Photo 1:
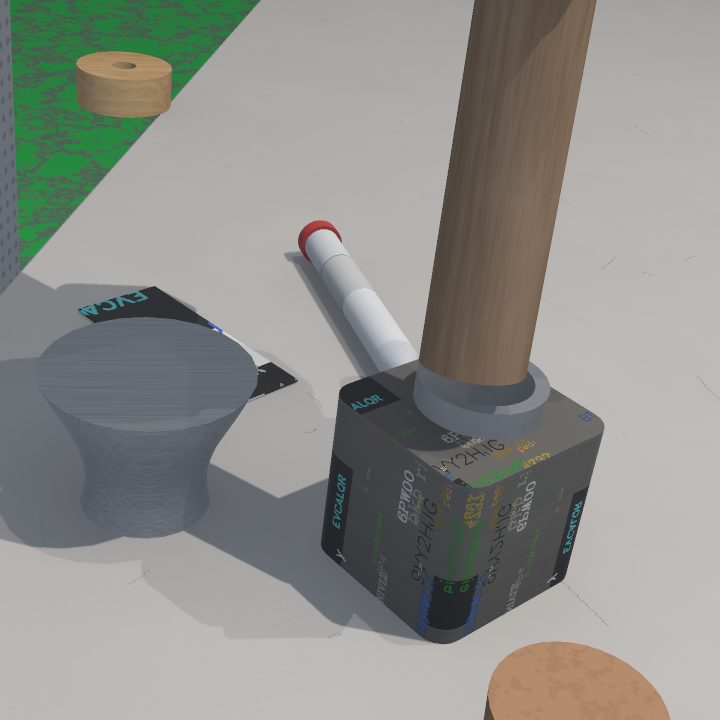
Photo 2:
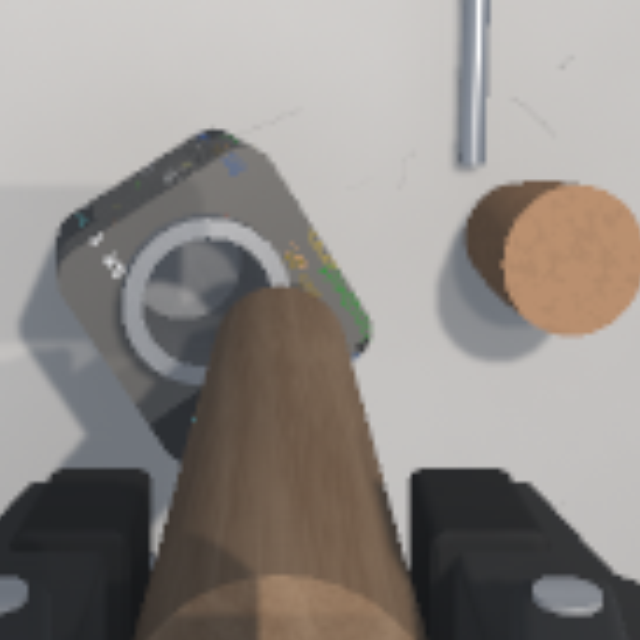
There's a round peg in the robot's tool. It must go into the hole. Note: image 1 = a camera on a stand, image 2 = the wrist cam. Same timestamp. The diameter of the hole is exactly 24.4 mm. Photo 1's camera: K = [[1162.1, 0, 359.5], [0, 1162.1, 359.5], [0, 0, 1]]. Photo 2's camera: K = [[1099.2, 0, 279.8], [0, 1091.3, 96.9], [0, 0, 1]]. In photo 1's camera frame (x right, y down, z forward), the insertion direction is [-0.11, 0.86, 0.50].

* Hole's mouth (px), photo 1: (483, 377)
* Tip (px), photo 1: (472, 366)
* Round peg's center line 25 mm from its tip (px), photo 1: (491, 255)
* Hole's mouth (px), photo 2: (208, 302)
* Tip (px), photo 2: (280, 351)
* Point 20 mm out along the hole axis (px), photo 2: (223, 330)
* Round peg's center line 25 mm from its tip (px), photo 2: (280, 389)
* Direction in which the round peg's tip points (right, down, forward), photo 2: [0.00, 0.00, 1.00]
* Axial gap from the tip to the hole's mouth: 10.0 mm
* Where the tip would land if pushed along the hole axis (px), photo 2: (269, 337)
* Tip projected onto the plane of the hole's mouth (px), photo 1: (465, 404)
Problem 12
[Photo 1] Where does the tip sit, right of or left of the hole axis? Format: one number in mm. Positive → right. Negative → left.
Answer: -3.0
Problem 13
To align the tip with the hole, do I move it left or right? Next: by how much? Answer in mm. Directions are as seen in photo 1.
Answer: 3.0 mm right
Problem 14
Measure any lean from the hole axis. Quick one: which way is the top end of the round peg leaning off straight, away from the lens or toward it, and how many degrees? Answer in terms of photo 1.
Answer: Away from the lens, 12°
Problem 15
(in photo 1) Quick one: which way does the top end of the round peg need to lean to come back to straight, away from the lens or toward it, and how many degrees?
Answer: Toward the lens, 12°
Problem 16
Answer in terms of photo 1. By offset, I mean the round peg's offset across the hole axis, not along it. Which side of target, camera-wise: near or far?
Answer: Near.
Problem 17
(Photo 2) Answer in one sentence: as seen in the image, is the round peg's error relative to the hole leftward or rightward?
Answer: Its error is rightward.
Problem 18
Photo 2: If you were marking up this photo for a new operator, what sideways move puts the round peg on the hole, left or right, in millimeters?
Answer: Left, 11.6 mm
